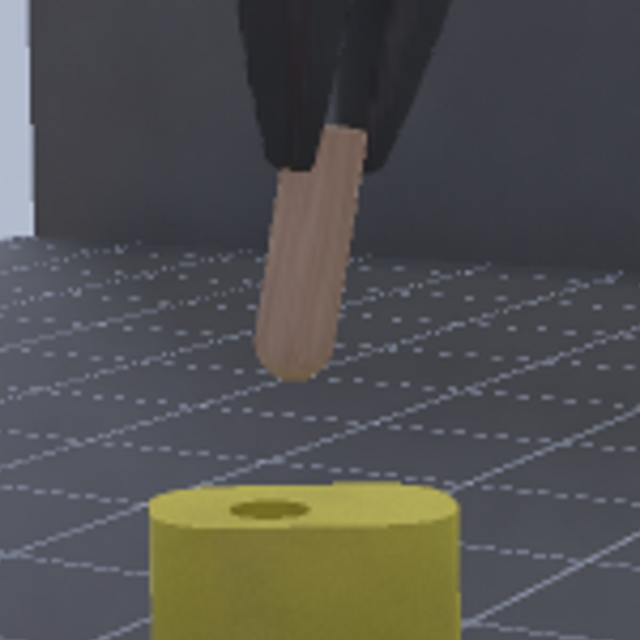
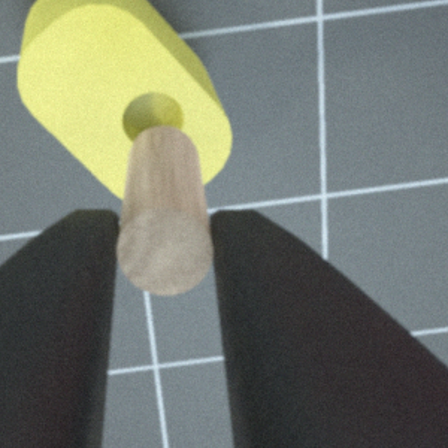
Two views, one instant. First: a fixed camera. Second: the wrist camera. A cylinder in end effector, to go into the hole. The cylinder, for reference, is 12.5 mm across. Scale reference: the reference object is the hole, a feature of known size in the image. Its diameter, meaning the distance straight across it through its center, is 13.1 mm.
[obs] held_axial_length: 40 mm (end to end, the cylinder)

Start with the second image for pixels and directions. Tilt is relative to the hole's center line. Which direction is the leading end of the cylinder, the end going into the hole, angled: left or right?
right
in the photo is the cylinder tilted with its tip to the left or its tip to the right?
right
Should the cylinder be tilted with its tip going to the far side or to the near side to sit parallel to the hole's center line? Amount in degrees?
9° to the near side
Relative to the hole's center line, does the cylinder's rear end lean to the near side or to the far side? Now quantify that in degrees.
9° to the near side
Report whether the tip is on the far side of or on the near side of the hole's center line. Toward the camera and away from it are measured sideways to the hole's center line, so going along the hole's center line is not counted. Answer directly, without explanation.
near side
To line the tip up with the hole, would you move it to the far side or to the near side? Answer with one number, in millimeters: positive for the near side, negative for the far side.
-4.1
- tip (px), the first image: (288, 379)
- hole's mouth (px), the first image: (269, 509)
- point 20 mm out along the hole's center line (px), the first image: (266, 384)
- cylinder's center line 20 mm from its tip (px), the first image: (307, 253)
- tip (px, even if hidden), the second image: (163, 150)
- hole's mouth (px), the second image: (152, 120)
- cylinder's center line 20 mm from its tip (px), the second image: (163, 192)
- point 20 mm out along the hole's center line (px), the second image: (163, 166)
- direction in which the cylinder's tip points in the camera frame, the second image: [0.07, -0.23, 0.97]
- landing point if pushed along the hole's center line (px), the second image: (152, 102)
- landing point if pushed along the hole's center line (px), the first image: (291, 512)
